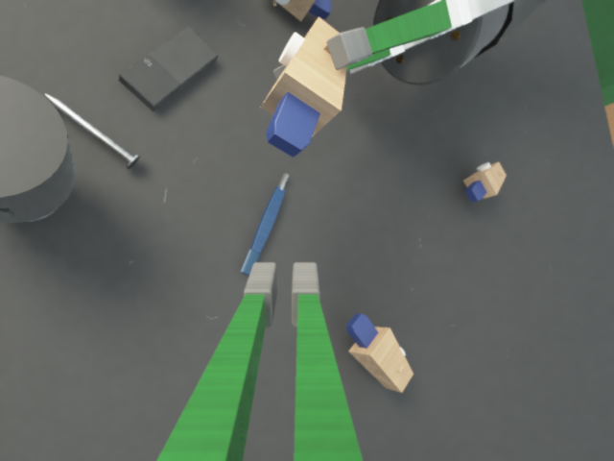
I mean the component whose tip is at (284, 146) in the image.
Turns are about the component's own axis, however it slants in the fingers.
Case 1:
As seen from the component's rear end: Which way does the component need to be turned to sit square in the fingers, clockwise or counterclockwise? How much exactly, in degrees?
counterclockwise, 20 degrees

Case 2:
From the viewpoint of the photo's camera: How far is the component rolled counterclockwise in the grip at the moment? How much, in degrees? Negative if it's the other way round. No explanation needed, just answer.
20

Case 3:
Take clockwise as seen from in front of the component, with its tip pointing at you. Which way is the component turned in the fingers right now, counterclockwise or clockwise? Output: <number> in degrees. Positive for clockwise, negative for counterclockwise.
-20
